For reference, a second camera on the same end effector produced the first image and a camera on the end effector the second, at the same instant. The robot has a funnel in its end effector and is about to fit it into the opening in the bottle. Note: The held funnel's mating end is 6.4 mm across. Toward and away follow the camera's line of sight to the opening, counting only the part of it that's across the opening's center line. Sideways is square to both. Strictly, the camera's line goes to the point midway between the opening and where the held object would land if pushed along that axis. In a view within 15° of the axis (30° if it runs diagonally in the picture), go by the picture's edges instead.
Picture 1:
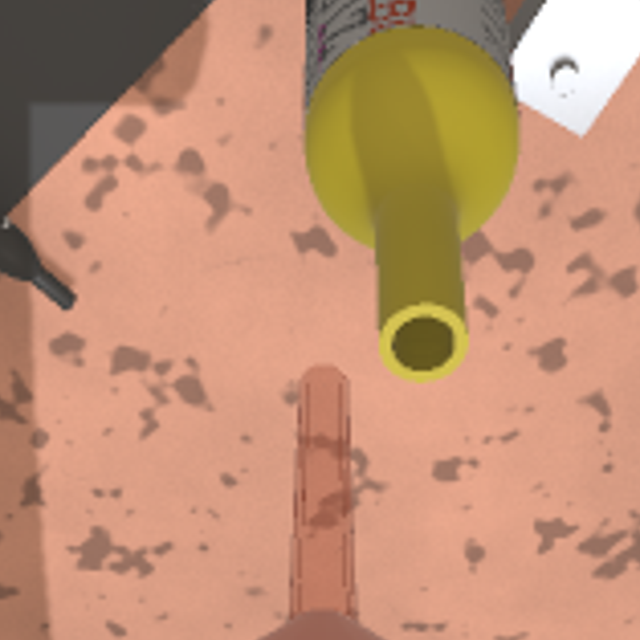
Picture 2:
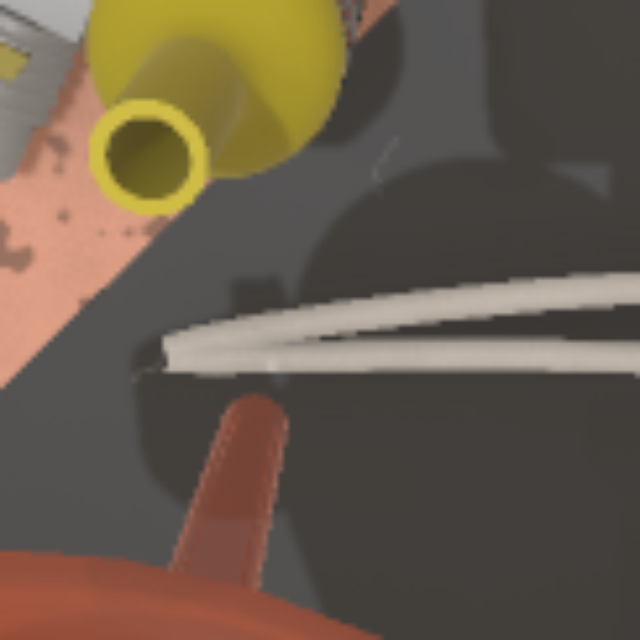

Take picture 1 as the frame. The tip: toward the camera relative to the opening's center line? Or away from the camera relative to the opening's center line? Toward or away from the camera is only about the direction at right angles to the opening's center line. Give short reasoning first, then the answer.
Picture 1: tip at (324, 385), opening at (423, 344)
Picture 2: tip at (255, 423), opening at (148, 158)
Let g be the gap along the axis, d the offset away from picture 1's camera, and s the offset to the right in picture 1
s ≈ -11.4 mm
In picture 1 it looks 3.2 mm out along the axis: 0.57 g + 0.82 d + 0.04 s = 3.2
In picture 2 it looks 13.1 mm out along the axis: 0.33 g - 0.74 d + 0.58 s = 13.1
Solving: g = 27.3 mm, d = -14.5 mm
So: toward
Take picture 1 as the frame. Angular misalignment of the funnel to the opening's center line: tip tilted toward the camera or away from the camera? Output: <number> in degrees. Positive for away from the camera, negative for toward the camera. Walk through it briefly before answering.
Tip at (324, 385)
30 mm back along its center line: (322, 585)
If it were straight, that would be at (323, 583)
The difference has a component of 1.6 px away from the camera
At about 7.96 px/mm, that's 1.6 / 7.96 = 0.2 mm
Its back end leans asin(0.2 / 30) = 0° that way
So: 0
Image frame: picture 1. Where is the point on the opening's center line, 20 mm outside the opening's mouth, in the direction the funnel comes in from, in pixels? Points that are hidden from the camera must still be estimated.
(429, 450)
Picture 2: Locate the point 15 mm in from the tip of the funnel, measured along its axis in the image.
(231, 511)
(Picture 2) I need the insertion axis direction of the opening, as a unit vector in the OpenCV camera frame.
[0.00, -0.44, 0.90]
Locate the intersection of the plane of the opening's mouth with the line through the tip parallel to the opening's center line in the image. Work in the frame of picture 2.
(288, 302)
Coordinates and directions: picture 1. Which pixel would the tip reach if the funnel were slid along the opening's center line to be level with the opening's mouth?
(324, 238)
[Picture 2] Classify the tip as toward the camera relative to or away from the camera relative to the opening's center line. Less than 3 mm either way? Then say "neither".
away
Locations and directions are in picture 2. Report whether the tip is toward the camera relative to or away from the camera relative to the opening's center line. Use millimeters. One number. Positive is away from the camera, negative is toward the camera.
7.4
